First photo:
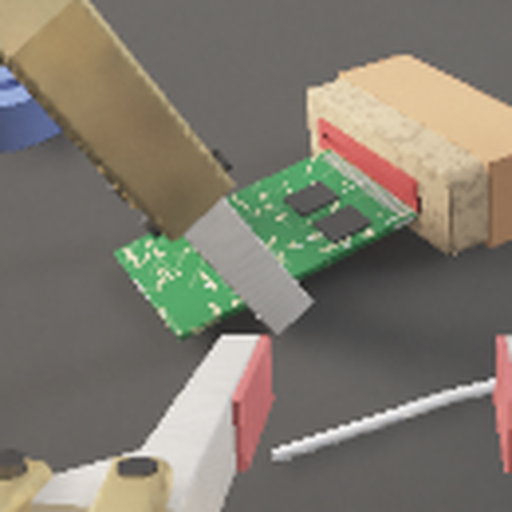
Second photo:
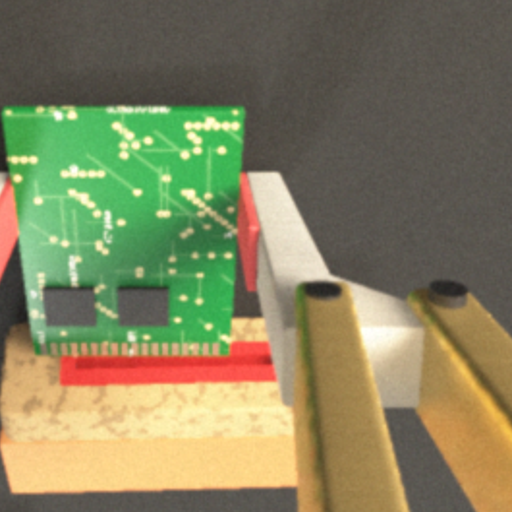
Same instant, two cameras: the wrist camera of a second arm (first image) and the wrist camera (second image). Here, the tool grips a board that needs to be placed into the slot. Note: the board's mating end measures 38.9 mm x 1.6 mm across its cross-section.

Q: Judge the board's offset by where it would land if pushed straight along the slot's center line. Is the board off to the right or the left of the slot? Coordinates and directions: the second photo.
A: It's off to the left.
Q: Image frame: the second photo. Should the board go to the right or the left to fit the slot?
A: It should go to the right.
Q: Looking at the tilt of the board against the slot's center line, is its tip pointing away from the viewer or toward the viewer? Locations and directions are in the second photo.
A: toward
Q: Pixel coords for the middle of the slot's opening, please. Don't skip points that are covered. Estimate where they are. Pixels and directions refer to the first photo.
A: [363, 163]
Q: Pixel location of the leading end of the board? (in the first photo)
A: [372, 181]
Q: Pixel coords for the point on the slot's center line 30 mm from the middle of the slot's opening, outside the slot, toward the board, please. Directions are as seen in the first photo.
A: [254, 202]
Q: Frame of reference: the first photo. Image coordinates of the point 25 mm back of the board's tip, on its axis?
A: [281, 225]
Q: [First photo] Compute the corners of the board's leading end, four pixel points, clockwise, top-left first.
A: [330, 148], [417, 212], [418, 217], [331, 153]
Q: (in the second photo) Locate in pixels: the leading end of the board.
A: [132, 353]
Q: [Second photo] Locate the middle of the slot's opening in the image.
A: [174, 361]
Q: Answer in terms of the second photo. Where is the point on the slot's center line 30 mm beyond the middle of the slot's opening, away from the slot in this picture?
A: [175, 270]
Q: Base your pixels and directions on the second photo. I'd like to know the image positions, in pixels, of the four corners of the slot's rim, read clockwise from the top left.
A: [76, 358], [271, 353], [273, 365], [75, 369]
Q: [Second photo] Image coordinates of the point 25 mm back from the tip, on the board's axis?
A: [129, 264]
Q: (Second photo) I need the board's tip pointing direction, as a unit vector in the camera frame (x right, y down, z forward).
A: [0.00, 0.82, 0.57]
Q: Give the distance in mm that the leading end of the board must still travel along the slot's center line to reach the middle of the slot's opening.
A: 3 mm
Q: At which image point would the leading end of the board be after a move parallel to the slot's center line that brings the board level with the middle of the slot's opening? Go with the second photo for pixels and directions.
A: [132, 361]
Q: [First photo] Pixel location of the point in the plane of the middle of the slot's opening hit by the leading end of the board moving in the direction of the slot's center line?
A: [382, 177]
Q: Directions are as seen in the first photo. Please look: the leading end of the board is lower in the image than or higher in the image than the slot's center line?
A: lower
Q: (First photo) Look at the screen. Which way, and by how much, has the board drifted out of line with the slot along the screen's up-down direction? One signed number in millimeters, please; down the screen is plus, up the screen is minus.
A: +5 mm
